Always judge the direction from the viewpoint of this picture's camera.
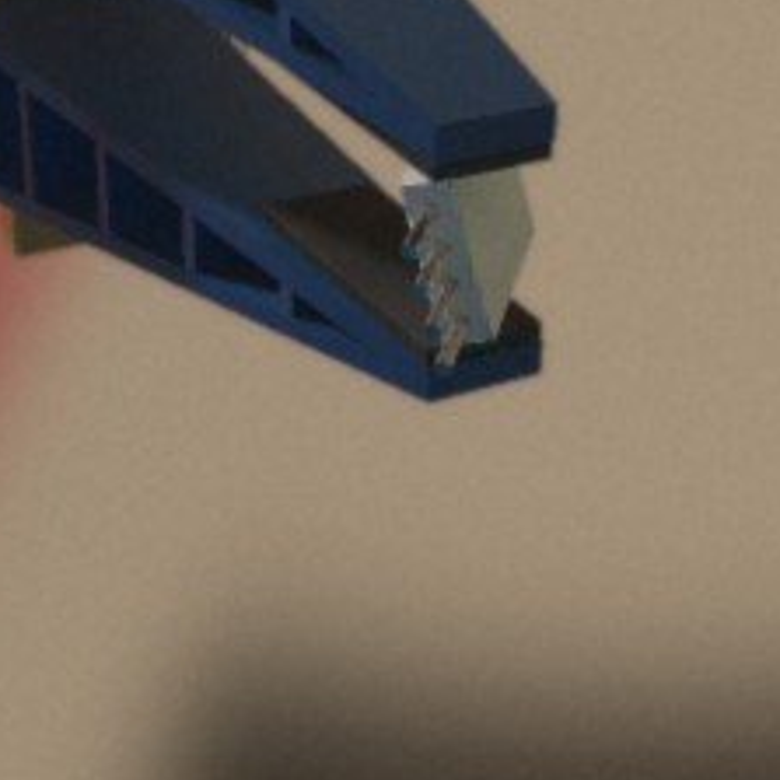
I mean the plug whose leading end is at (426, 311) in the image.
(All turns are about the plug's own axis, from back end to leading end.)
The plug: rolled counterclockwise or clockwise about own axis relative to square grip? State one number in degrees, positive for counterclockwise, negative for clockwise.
16
